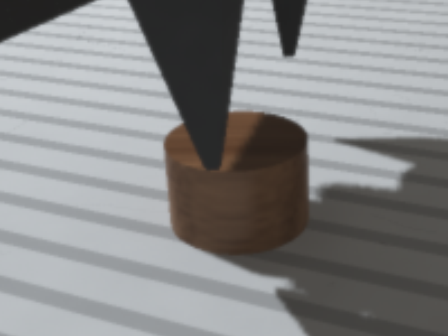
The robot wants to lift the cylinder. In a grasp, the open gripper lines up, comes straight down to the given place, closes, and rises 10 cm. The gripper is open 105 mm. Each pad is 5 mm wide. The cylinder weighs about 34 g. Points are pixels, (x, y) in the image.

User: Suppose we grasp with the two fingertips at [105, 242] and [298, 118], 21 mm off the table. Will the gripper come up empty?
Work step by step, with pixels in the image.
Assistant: Way in: clear.
The fingers overlap it by 10 mm from their tips.
Width at the pads: 48 mm
Once gripped, the pads press on it head-on.
Weight: about 34 g
Center of mass: [237, 178], 3 mm horizontally from the middle of where it's gripped
The pads can hold that.
Answer: No
